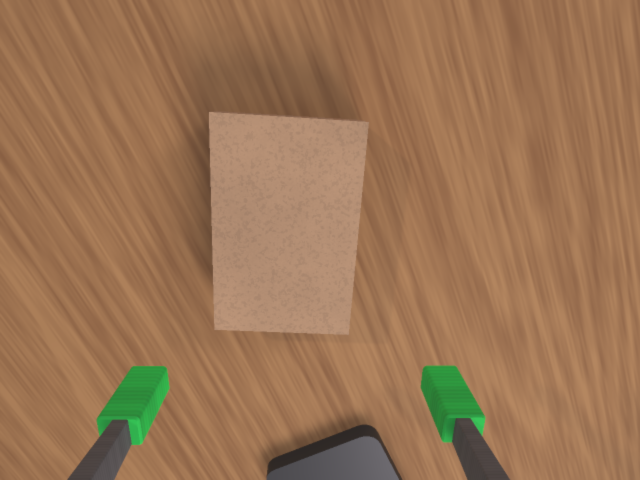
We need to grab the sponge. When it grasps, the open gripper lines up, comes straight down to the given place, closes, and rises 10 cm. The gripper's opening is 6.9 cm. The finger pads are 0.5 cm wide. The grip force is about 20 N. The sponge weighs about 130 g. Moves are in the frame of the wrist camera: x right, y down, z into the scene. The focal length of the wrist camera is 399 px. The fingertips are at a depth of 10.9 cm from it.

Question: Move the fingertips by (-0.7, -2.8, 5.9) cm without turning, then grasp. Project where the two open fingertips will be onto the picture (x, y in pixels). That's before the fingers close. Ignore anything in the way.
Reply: (205, 262) and (369, 263)

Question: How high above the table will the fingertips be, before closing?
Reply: 3.3 cm

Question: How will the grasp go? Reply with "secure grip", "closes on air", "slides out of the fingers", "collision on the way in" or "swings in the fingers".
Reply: closes on air

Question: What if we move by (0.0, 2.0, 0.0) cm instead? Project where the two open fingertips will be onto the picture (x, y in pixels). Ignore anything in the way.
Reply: (168, 452) and (421, 450)

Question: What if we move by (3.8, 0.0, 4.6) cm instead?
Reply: (312, 336) and (488, 336)

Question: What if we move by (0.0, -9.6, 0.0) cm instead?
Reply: (168, 24) and (421, 31)

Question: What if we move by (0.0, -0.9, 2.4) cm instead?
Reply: (195, 325) and (402, 325)
